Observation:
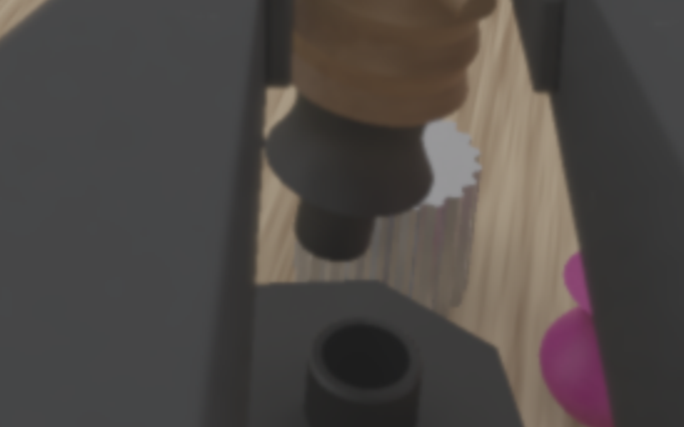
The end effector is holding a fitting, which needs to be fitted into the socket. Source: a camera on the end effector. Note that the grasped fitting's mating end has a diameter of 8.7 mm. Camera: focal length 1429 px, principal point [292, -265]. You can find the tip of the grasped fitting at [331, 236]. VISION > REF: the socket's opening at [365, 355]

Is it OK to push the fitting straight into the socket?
Not yet. Tilt the fitting's upper end 7 degrees left, pivoting on its tip. Shift the fitting 5 mm right and 10 mm towards the camera. Then push it straight in.
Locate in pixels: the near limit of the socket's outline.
[363, 389]
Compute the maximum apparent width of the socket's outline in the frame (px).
90 px
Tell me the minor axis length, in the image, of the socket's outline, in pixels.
65 px
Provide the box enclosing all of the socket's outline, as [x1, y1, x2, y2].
[321, 323, 410, 389]
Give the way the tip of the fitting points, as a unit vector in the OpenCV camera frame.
[-0.18, 0.93, 0.33]
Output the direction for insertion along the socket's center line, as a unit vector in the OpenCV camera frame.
[-0.06, 0.94, 0.33]
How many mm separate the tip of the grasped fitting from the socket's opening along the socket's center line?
7 mm
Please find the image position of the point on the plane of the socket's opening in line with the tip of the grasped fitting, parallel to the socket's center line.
[327, 285]
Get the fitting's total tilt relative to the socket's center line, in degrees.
7 degrees
